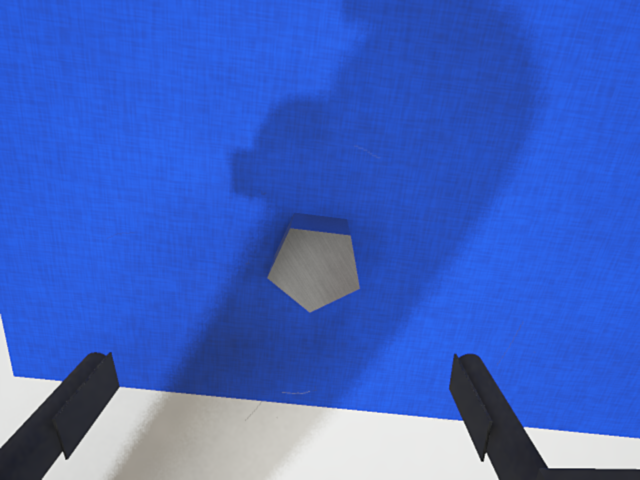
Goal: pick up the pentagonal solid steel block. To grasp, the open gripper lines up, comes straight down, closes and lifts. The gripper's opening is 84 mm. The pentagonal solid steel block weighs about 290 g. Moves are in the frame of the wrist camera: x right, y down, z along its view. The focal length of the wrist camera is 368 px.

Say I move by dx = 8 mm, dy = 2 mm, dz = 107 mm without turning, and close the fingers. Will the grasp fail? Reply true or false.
true

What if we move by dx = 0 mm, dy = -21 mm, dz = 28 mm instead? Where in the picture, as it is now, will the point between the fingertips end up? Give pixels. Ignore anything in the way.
[290, 274]

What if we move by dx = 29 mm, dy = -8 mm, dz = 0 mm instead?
[400, 337]

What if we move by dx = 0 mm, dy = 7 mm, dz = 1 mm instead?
[283, 396]

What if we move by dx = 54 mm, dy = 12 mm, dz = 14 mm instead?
[474, 394]

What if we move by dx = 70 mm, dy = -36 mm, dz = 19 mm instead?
[519, 228]

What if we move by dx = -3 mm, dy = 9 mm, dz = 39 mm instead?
[286, 358]

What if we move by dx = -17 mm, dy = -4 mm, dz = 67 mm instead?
[259, 306]

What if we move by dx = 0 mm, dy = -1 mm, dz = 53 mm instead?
[296, 321]
